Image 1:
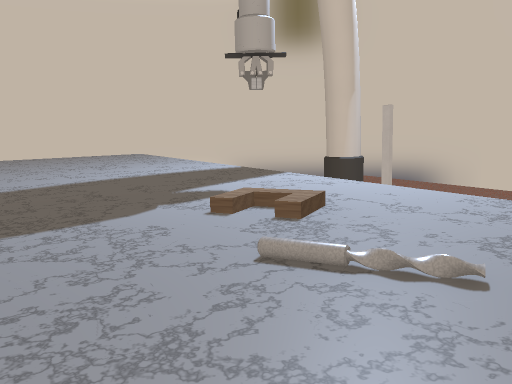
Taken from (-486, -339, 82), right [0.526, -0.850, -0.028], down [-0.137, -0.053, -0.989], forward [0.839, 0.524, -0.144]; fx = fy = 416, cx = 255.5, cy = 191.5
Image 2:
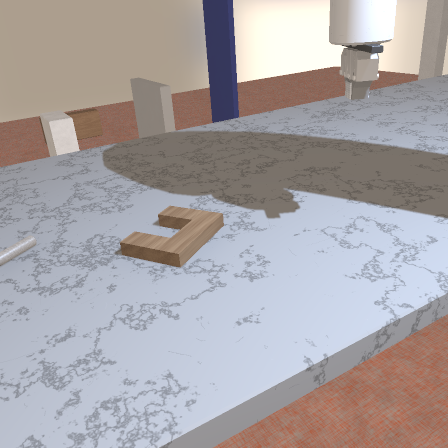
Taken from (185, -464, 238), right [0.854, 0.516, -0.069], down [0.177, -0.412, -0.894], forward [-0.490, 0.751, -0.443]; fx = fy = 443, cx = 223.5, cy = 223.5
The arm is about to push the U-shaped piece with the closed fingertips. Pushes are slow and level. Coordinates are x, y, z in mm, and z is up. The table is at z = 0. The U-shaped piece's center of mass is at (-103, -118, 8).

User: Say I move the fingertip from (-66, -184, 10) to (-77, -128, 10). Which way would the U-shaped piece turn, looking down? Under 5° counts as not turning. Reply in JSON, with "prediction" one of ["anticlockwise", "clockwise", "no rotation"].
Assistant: {"prediction": "anticlockwise"}
